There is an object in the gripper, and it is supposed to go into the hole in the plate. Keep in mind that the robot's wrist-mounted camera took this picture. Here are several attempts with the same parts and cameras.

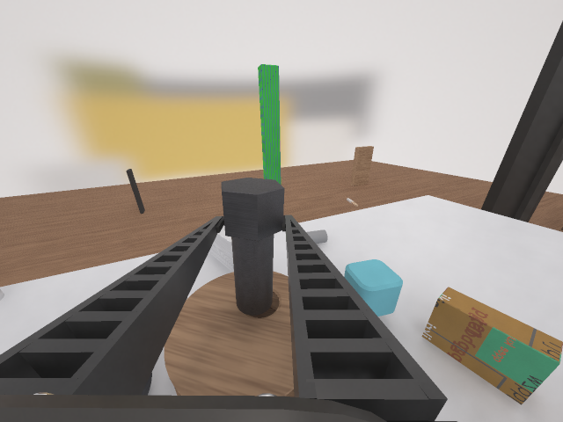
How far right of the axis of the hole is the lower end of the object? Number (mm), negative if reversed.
-5.4
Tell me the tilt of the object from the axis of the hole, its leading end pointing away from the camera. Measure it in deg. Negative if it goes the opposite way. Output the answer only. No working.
-1
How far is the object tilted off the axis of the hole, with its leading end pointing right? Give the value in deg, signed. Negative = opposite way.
-3
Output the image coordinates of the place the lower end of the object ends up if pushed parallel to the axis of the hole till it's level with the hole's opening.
(254, 303)
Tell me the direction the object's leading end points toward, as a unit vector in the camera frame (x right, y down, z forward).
[-0.02, 0.92, 0.40]

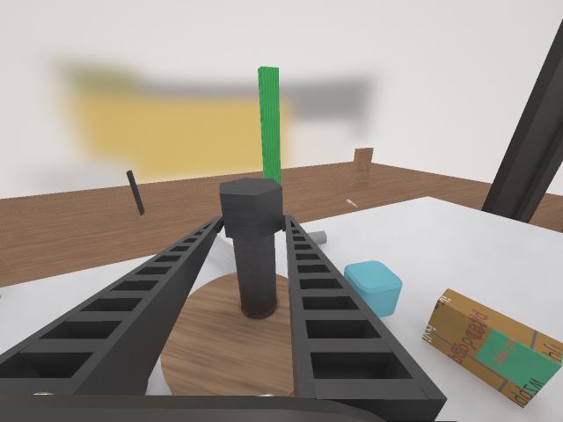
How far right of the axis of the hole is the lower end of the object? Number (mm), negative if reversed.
0.0
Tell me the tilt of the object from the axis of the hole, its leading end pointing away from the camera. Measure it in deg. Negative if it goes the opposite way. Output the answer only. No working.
0
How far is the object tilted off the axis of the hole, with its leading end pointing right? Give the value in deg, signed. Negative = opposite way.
0
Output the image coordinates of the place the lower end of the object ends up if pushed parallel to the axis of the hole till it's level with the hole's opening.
(259, 302)
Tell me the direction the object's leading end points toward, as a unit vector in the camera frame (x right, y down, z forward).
[0.03, 0.91, 0.41]

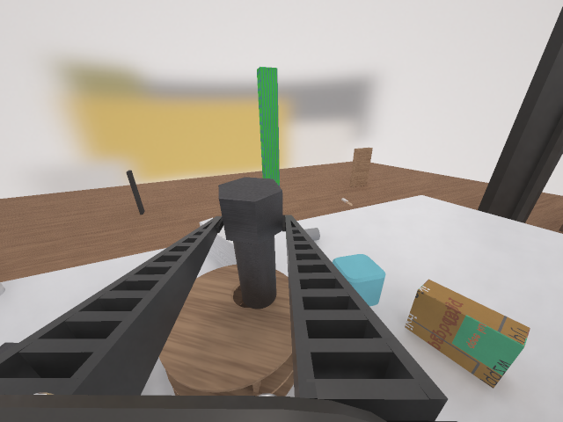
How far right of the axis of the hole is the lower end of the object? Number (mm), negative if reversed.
7.7
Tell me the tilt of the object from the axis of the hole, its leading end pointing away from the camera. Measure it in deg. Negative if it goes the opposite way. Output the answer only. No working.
5
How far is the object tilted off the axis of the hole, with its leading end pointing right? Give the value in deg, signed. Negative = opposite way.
1
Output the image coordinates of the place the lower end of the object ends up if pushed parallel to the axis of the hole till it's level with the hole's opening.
(259, 296)
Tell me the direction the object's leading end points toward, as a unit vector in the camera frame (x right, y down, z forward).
[0.03, 0.87, 0.50]

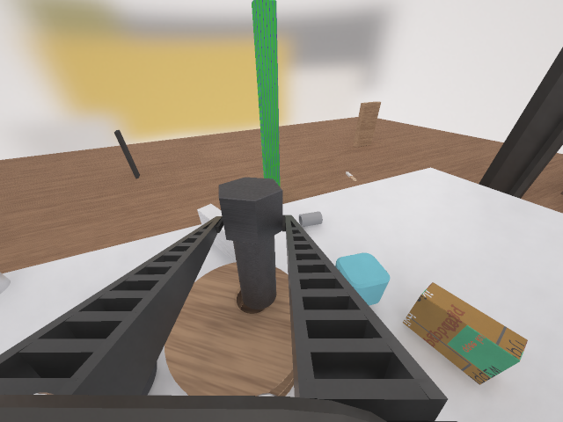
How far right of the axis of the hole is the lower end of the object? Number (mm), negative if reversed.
5.1
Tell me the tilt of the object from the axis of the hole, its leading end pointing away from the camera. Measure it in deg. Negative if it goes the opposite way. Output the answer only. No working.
-6
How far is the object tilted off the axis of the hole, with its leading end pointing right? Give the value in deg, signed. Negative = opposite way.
-2
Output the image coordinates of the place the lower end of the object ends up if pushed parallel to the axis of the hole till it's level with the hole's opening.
(259, 299)
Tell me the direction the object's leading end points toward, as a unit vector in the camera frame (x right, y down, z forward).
[0.02, 0.87, 0.49]

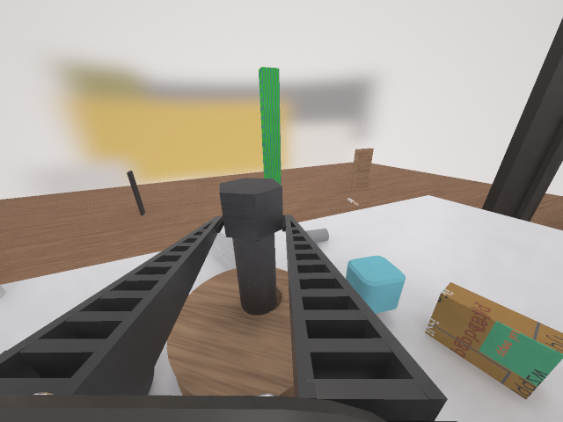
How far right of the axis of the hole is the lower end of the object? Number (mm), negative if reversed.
-4.1
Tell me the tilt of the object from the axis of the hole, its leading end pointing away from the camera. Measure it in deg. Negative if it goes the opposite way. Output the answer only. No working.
-1
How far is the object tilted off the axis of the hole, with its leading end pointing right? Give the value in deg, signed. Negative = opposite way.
0
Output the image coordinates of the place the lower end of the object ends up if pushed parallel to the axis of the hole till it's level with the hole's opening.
(259, 300)
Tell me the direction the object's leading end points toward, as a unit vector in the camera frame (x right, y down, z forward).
[0.03, 0.92, 0.40]

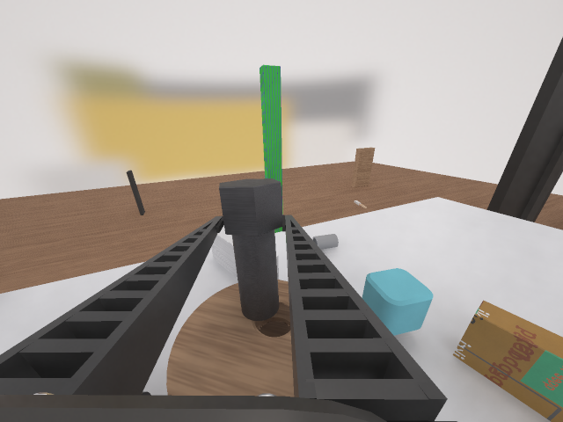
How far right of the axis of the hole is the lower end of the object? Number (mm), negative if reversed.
-10.5
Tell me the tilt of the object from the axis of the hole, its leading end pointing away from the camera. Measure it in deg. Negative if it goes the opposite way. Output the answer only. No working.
-7
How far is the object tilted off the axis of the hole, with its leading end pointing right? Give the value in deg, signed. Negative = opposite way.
1
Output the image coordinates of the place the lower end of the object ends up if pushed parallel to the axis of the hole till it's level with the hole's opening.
(260, 307)
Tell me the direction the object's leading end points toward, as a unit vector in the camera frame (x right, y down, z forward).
[0.05, 0.95, 0.30]

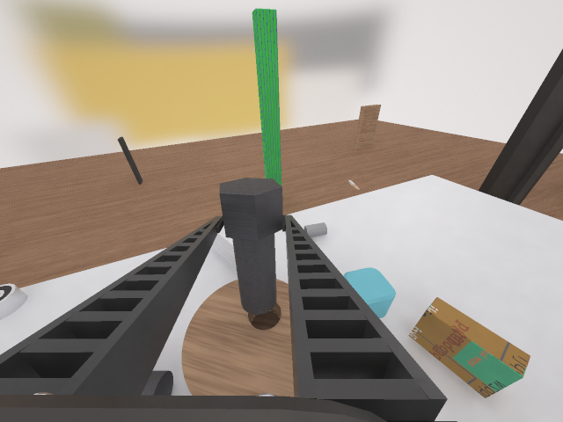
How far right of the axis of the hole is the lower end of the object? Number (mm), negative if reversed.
-3.1
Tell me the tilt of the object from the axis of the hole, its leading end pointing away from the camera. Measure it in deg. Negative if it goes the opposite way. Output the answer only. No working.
-10
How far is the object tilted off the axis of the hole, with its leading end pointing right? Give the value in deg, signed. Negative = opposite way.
-3
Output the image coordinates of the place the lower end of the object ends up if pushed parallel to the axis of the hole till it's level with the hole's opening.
(261, 317)
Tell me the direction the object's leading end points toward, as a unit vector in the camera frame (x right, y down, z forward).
[0.03, 0.91, 0.41]

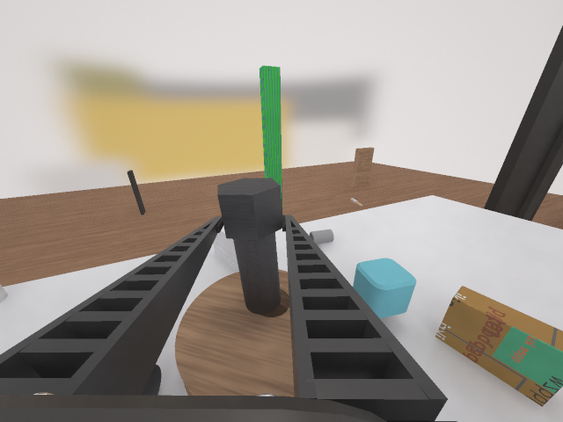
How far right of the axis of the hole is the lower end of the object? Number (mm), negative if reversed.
-7.1
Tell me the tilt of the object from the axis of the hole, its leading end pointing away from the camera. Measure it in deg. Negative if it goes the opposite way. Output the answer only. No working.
0
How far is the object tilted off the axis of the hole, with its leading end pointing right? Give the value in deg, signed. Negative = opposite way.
3
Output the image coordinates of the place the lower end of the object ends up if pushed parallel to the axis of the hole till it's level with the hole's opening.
(263, 300)
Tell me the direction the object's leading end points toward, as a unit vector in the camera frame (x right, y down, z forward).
[0.08, 0.91, 0.41]
